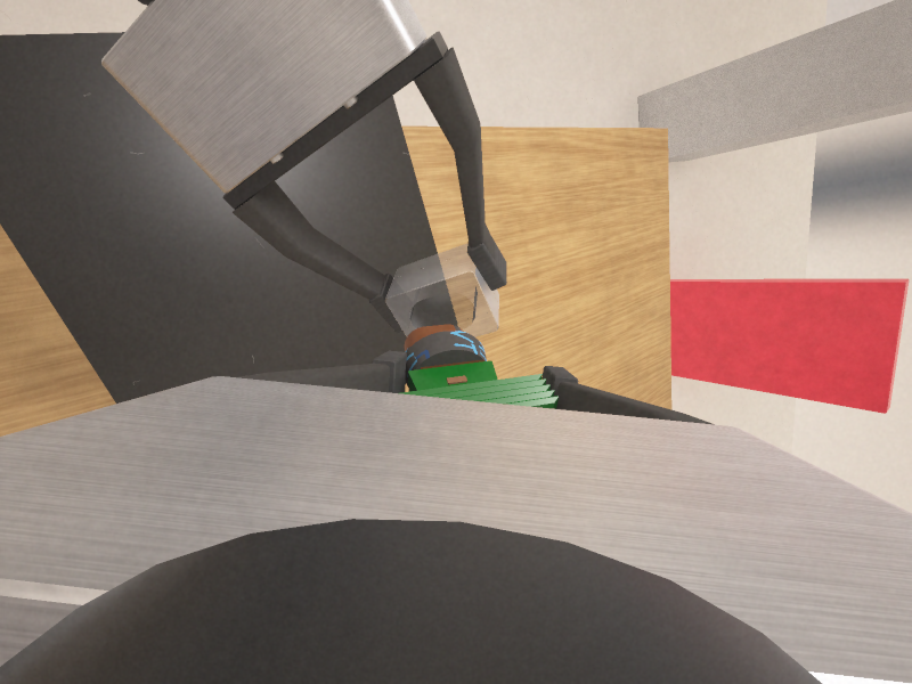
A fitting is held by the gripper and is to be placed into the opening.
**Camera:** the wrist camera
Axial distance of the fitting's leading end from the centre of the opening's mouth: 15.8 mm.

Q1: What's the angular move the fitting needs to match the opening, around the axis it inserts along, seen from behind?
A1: 26 degrees counterclockwise

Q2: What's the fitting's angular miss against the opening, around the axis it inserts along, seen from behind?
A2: 26 degrees clockwise

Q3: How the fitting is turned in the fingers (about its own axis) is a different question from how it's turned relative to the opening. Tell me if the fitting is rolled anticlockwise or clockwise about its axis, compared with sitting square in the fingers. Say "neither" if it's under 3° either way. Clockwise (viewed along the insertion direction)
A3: neither

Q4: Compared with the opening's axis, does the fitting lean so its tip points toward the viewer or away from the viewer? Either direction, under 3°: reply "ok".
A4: Away

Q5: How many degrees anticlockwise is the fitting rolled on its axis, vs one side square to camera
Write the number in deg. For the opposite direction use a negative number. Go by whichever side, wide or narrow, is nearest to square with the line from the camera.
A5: -19

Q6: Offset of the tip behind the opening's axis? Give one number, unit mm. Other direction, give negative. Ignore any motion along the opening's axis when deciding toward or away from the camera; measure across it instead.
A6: 2.6

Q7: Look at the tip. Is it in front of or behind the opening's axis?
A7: Behind

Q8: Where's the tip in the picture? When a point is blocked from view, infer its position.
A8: (435, 342)

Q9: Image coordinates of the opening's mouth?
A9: (442, 315)

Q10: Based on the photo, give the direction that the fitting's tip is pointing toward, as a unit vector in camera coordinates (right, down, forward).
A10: [-0.26, -0.54, 0.80]

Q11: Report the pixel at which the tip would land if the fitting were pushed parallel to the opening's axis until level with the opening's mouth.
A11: (439, 319)

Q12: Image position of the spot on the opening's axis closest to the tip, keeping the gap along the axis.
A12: (437, 337)
